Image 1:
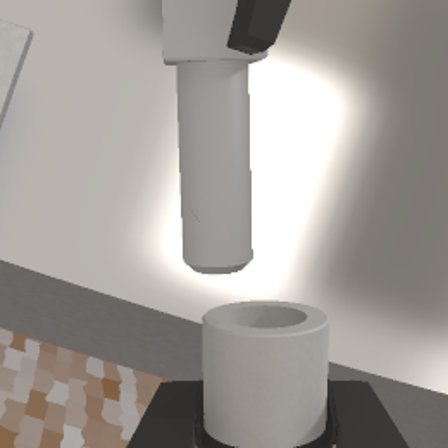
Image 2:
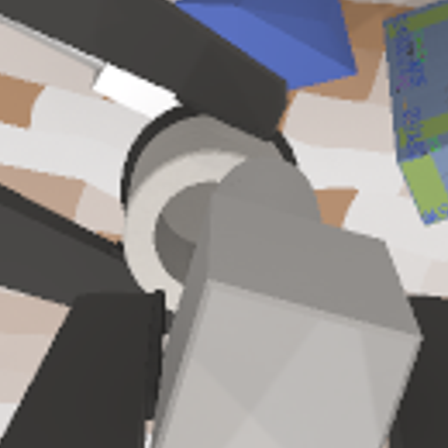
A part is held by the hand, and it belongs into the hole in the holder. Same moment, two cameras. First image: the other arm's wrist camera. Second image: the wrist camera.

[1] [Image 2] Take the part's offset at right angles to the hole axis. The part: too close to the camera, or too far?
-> Too close

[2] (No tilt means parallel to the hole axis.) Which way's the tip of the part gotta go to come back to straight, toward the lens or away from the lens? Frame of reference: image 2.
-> Toward

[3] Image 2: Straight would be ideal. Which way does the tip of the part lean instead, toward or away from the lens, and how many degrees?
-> Away from the lens, 2°

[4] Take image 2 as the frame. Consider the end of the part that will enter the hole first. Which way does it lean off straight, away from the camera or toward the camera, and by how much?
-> Away from the camera, 2°

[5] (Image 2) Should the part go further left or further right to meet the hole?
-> left
